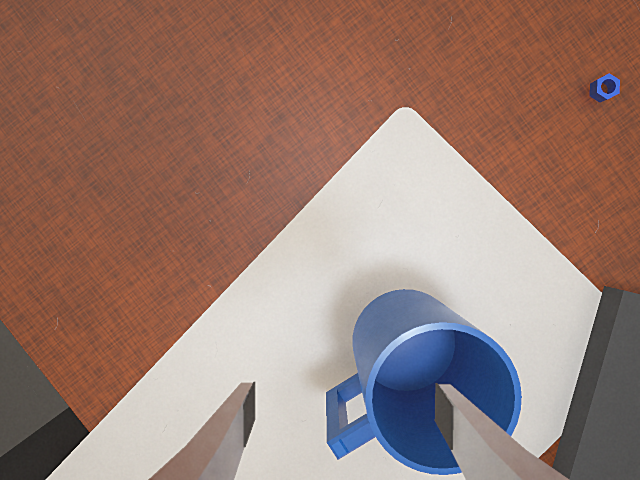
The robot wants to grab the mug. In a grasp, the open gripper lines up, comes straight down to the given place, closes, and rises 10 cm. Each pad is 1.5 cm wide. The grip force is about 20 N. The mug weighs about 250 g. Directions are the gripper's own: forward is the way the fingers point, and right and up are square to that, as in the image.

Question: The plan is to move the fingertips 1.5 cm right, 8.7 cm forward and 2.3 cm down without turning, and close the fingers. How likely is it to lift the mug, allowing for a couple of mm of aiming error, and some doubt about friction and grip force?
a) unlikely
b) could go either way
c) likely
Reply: c

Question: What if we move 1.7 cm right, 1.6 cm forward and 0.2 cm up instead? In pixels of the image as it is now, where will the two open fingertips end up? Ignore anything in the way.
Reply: (303, 379) and (466, 380)

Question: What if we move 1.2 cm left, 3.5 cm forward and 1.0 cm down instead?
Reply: (243, 387) and (389, 389)

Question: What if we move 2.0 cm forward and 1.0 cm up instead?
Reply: (263, 355) and (422, 356)

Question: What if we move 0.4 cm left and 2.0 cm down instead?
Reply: (245, 450) and (423, 452)

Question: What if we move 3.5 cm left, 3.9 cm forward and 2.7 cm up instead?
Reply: (196, 306) and (340, 307)

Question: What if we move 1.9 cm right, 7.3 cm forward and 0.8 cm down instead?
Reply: (311, 356) and (432, 357)

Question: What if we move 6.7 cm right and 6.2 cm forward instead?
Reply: (401, 349) and (530, 350)

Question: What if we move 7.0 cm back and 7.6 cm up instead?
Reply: (193, 180) and (540, 182)
